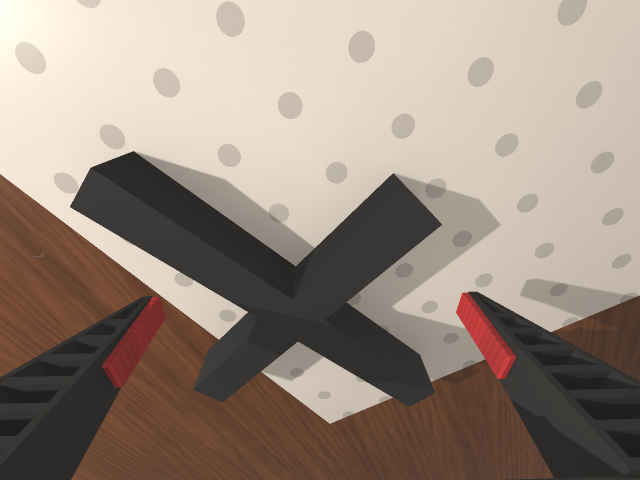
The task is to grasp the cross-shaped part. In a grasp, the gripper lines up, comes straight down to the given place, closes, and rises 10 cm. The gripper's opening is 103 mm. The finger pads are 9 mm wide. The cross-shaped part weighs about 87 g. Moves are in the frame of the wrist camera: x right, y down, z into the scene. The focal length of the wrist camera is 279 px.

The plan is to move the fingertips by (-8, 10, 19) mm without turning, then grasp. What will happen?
It's held firmly, and lifts cleanly.

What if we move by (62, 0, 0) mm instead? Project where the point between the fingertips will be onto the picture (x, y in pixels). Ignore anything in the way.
(491, 304)
